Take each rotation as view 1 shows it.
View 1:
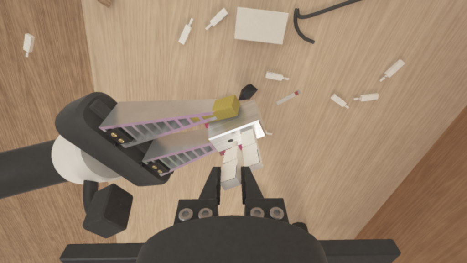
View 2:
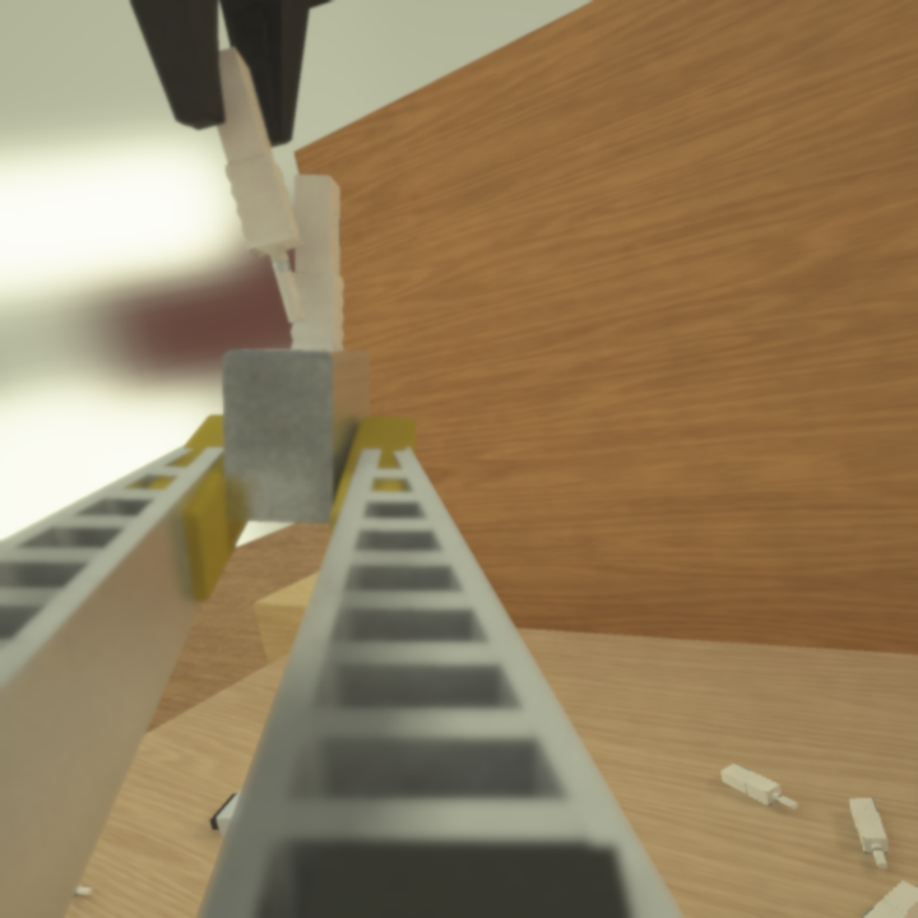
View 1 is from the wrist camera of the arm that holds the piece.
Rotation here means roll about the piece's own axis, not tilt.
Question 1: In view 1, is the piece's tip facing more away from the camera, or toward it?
Away

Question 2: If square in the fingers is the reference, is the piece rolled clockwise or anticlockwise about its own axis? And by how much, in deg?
Anticlockwise, 28 deg

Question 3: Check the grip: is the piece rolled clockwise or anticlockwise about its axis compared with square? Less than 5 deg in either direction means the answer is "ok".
Anticlockwise
